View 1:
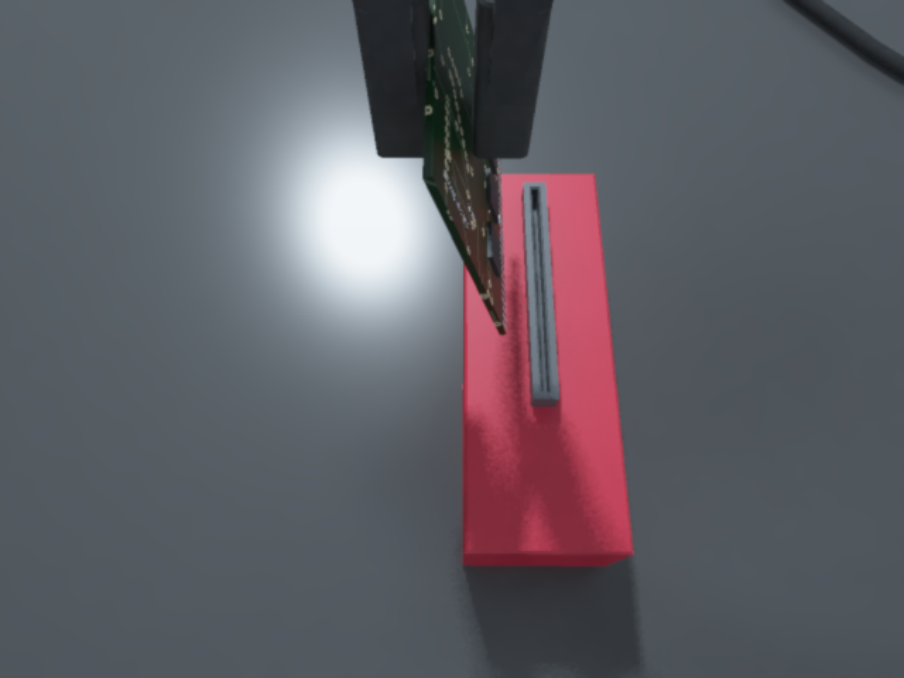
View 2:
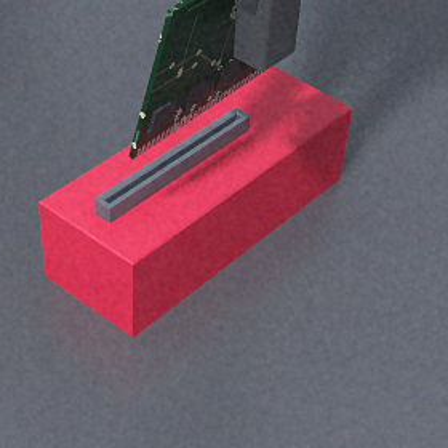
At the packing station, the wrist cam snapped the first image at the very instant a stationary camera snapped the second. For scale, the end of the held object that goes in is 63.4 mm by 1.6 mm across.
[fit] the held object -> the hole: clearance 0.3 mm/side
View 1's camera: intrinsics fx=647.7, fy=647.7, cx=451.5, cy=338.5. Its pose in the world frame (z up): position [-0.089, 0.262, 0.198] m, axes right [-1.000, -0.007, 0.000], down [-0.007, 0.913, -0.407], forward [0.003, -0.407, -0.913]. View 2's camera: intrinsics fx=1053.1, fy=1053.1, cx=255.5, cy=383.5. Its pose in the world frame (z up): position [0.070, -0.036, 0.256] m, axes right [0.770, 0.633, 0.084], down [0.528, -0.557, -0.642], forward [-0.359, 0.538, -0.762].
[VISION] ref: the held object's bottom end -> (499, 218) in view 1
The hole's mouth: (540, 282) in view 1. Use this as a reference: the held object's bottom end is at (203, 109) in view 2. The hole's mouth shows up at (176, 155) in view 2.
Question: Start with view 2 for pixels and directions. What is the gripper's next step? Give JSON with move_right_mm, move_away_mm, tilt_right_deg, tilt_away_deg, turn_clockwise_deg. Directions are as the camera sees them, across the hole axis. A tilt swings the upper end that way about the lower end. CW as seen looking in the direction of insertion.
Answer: {"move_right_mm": -7.9, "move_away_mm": 10.8, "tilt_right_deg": -11, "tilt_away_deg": 11, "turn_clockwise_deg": 0}
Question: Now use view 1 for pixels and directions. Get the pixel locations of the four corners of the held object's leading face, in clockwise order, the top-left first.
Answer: (493, 124), (499, 123), (506, 330), (499, 331)
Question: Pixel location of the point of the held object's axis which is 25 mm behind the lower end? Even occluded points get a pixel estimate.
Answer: (474, 150)
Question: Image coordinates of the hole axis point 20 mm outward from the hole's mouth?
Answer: (550, 243)
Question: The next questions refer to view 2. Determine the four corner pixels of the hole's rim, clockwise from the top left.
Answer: (105, 198), (235, 113), (240, 116), (110, 201)
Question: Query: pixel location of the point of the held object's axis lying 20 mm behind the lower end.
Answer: (219, 62)
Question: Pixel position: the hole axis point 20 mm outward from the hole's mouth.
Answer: (177, 103)
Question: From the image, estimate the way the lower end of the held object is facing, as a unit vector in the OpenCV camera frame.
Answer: [-0.27, 0.46, 0.84]
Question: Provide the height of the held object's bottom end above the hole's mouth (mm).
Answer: 25.9
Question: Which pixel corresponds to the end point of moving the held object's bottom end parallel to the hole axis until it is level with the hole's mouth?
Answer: (199, 177)
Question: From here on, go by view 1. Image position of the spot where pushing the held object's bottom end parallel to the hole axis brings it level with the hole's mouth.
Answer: (493, 271)
